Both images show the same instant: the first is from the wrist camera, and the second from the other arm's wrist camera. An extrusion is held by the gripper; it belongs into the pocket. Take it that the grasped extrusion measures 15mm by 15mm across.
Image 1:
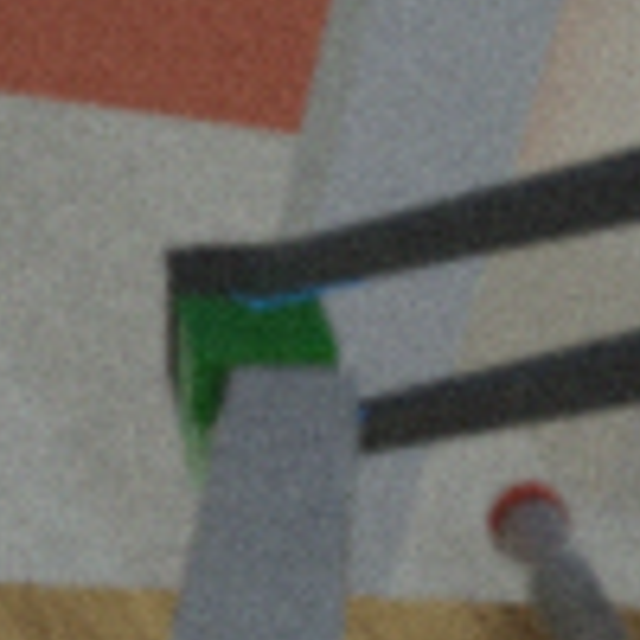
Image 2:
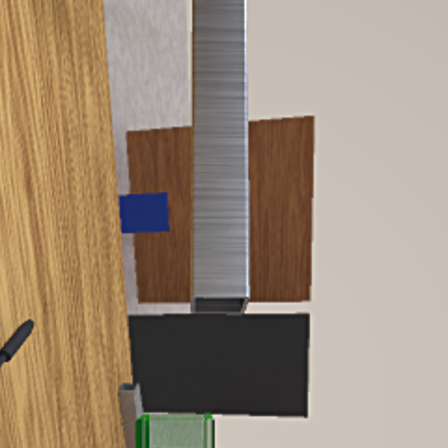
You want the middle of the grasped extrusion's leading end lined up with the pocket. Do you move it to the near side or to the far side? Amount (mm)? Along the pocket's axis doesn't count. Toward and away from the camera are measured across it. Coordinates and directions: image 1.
Far side, 11.0 mm

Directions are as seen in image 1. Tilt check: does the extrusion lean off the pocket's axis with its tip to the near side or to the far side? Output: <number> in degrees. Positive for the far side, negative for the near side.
+4

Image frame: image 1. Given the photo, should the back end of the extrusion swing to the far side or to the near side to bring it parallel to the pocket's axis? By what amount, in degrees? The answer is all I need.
Far side, 4°

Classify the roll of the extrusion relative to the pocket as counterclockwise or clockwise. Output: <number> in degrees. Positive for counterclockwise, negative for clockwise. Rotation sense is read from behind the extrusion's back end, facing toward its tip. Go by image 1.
+1

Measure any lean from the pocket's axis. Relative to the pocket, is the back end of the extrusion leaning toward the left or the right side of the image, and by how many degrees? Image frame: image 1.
Toward the left side, 11 degrees
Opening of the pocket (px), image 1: (265,420)
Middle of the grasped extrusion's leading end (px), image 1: (294,428)
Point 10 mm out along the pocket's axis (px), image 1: (275,450)
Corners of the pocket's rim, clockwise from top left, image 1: (207,367), (324,362), (322,470), (208,476)
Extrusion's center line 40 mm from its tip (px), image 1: (270,586)
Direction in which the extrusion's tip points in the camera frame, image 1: [0.10, -0.51, 0.85]
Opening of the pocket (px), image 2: (176,415)
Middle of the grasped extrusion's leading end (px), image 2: (218,305)
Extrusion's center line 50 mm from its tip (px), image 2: (218,130)
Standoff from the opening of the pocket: 29.3 mm
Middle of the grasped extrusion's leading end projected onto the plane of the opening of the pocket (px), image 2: (218,415)
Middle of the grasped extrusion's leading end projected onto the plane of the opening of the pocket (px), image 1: (263,339)

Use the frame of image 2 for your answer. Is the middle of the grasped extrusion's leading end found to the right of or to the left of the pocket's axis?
Right

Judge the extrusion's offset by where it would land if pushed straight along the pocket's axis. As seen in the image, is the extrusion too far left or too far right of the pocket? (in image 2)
Too far right
